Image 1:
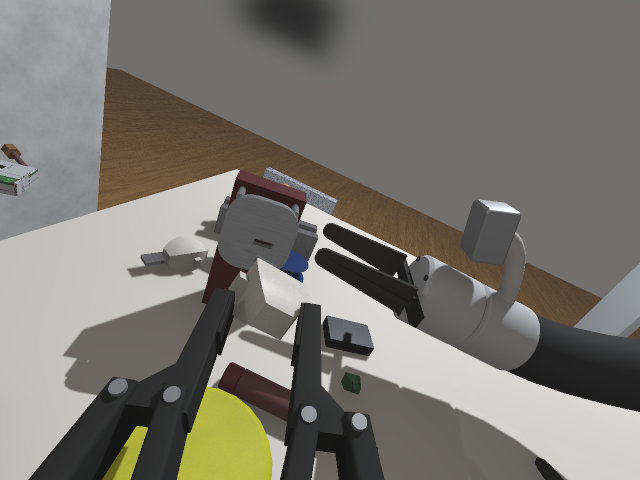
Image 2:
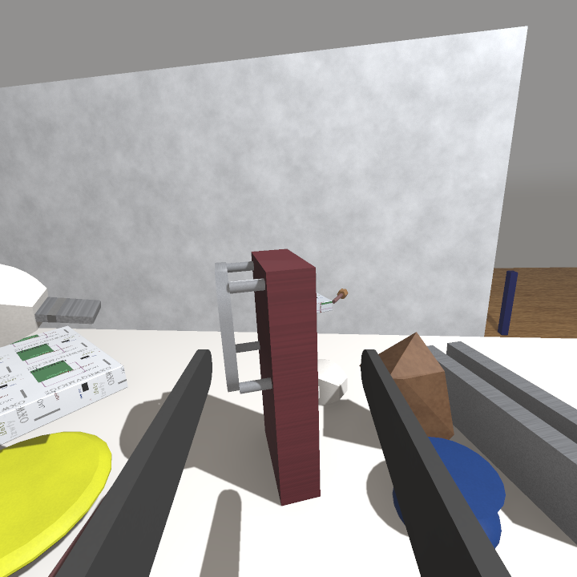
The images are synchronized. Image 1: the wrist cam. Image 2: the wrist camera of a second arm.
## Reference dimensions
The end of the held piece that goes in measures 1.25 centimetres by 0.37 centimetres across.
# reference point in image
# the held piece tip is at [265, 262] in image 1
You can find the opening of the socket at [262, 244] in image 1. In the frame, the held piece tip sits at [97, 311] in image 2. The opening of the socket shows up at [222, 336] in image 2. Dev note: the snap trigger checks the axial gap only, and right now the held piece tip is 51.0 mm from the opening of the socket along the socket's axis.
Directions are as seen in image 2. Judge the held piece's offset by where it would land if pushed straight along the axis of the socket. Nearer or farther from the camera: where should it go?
farther
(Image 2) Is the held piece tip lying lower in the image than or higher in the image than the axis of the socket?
higher
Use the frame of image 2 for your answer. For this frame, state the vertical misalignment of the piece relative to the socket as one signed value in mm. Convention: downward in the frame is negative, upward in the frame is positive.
+17.7 mm
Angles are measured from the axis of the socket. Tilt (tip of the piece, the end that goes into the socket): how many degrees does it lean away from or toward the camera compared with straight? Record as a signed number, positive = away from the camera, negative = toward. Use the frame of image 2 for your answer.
7.9°
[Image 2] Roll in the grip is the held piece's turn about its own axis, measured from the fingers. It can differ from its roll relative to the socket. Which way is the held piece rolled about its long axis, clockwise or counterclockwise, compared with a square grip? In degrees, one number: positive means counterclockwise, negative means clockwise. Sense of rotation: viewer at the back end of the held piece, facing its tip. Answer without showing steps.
-25.7
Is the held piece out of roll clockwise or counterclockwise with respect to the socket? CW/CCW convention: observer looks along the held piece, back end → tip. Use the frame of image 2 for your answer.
clockwise
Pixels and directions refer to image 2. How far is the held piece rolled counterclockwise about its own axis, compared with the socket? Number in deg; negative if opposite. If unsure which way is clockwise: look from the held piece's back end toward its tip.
-16.4
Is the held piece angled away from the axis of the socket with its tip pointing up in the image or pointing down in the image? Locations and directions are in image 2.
down
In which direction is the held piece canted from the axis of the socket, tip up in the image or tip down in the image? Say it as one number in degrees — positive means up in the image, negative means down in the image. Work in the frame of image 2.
-10.0
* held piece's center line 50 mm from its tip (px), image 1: [271, 309]
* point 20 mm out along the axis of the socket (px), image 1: [260, 259]
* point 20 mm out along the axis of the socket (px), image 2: [178, 342]
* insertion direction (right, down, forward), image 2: [0.97, -0.10, 0.20]
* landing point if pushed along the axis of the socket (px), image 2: [218, 298]
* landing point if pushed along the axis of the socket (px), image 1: [270, 222]
